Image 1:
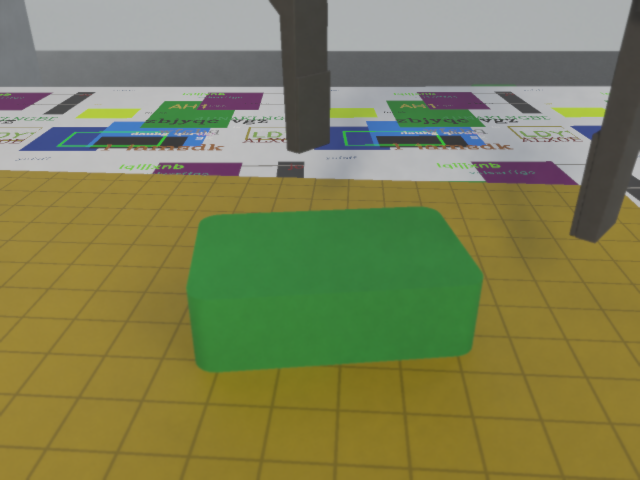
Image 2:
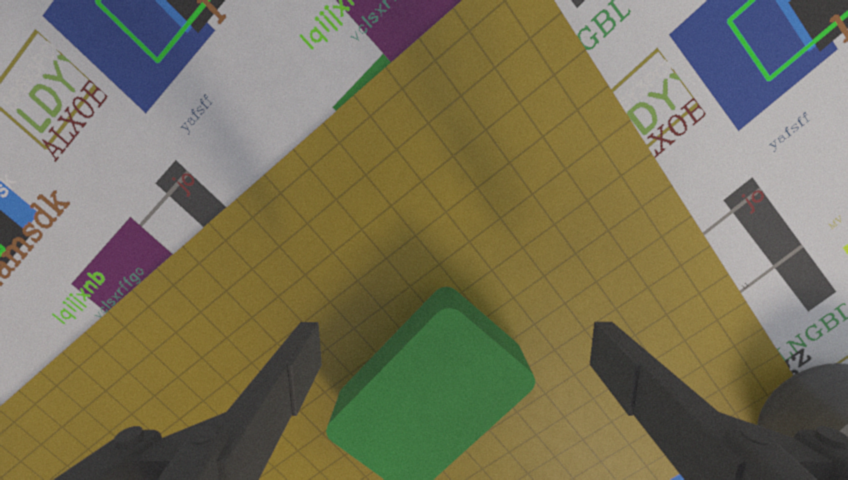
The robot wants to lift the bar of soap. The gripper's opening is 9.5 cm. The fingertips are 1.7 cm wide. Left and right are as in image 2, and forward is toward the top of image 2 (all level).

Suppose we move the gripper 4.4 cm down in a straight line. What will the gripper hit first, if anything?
The table
